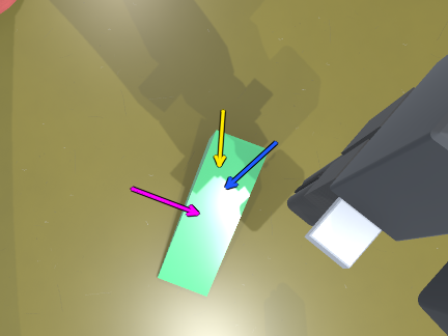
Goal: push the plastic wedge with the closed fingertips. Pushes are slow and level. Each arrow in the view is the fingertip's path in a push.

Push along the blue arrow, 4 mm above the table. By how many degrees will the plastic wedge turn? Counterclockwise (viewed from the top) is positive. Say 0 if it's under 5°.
0
